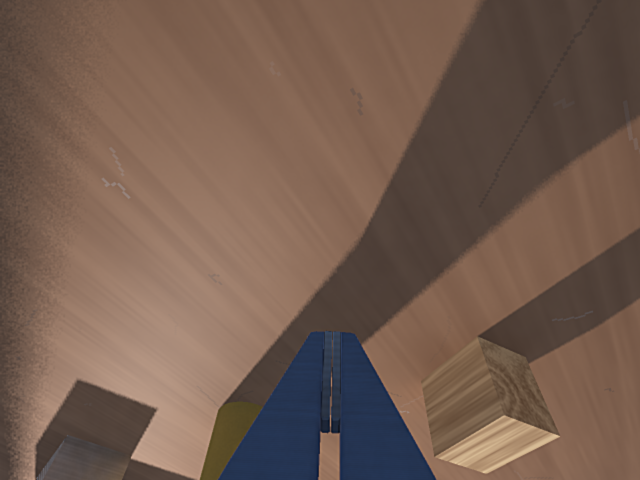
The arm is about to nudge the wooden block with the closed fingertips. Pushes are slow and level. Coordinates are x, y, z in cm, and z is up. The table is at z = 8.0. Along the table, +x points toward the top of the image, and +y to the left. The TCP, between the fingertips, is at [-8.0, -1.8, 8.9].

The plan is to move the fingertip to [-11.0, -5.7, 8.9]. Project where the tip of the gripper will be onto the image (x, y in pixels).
[445, 400]

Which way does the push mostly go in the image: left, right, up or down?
right

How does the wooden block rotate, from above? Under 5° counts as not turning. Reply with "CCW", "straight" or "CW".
CCW

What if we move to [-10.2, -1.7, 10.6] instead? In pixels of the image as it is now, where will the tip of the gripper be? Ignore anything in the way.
[324, 433]
